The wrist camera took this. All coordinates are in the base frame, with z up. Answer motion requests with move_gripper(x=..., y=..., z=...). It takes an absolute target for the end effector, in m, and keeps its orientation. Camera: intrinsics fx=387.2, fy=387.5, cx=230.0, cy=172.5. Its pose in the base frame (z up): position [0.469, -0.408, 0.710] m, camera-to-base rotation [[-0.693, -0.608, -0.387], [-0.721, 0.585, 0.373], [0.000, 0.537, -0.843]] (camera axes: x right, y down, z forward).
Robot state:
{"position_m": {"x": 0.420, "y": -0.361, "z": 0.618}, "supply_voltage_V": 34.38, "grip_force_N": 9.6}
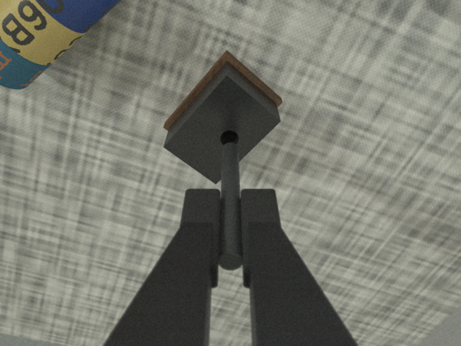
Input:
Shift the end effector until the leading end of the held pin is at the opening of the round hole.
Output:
move_gripper(x=0.420, y=-0.361, z=0.610)
